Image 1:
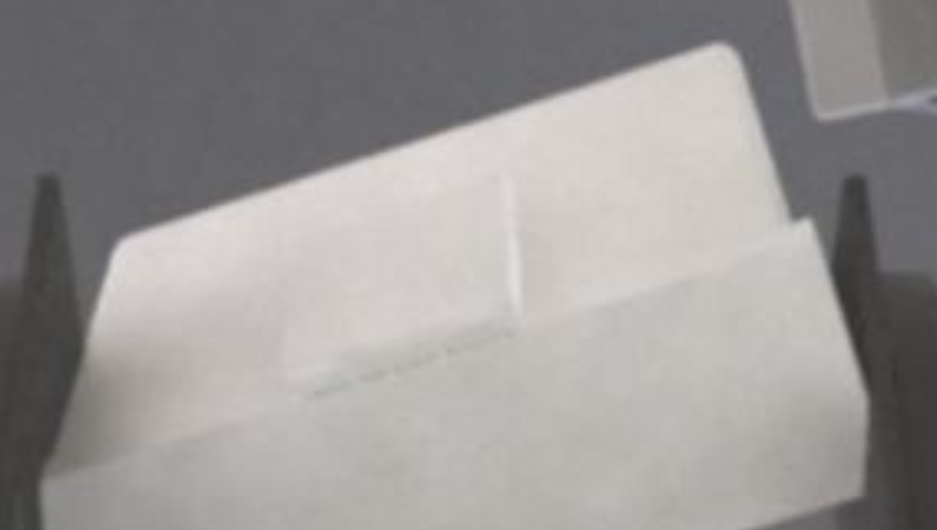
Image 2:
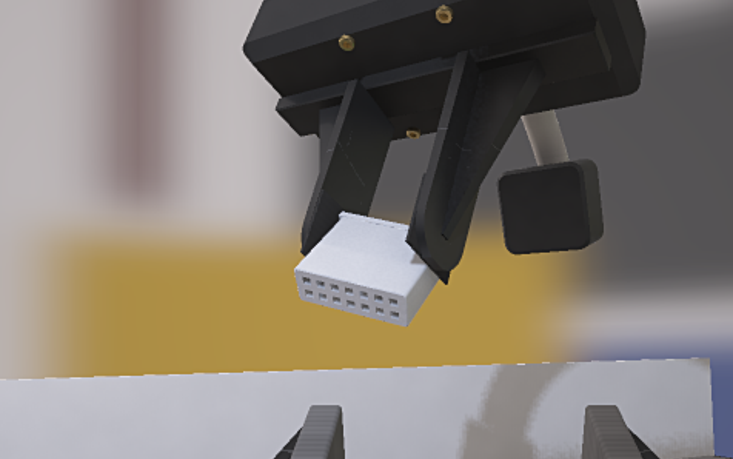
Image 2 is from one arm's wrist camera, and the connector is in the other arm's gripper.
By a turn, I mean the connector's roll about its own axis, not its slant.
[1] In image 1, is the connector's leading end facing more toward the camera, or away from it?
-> away
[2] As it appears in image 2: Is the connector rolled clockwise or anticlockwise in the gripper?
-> clockwise
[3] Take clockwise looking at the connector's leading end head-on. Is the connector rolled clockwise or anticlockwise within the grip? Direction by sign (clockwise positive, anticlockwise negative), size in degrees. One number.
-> 19.0
